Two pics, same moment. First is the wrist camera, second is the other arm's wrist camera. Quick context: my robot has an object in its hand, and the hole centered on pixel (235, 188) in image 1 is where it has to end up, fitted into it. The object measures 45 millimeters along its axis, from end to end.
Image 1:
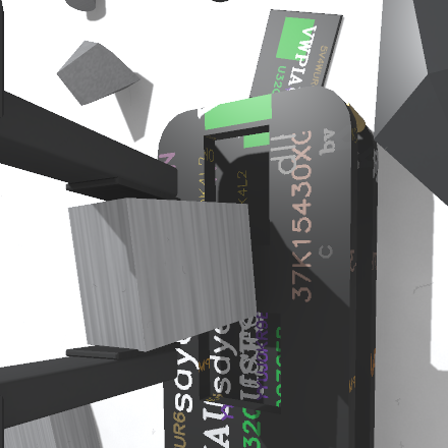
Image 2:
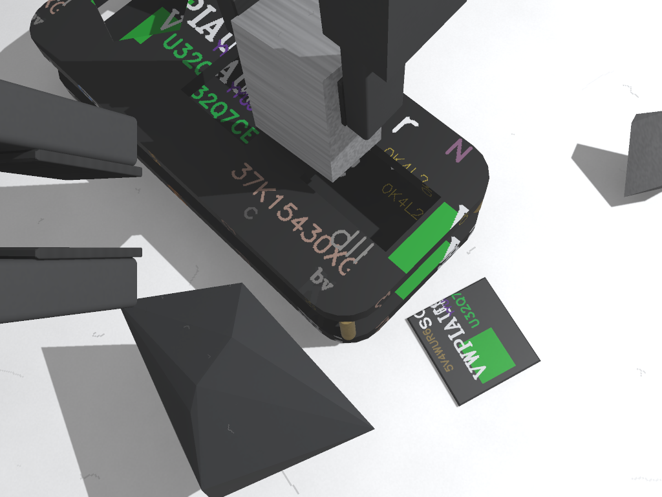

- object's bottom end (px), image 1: (225, 261)
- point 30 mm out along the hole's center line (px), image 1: (175, 171)
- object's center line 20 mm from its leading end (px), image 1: (180, 267)
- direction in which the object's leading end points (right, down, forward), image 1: [0.51, -0.15, 0.84]
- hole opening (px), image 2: (369, 187)
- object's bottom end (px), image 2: (317, 132)
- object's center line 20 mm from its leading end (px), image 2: (312, 90)
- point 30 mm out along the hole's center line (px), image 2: (368, 137)
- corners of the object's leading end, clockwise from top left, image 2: (255, 126), (303, 87), (381, 139), (332, 182)
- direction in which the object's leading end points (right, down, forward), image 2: [0.06, 0.51, 0.86]
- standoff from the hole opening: 5.0 mm
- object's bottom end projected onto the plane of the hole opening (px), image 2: (318, 140)
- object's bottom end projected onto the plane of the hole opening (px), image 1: (233, 261)
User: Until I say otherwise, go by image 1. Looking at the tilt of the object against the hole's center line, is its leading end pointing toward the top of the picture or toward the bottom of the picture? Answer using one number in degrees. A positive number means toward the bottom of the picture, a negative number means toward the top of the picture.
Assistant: -6
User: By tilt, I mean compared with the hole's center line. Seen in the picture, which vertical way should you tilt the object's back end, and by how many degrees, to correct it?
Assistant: Up, 6°
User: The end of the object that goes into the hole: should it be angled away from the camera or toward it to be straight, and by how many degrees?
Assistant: Away from the camera, 5°
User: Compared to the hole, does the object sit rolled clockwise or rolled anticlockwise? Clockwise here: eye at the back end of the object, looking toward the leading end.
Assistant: anticlockwise
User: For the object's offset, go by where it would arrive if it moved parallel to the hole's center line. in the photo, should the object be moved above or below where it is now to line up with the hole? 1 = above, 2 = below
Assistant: 1
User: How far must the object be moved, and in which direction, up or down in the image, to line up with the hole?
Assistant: 24.7 mm up
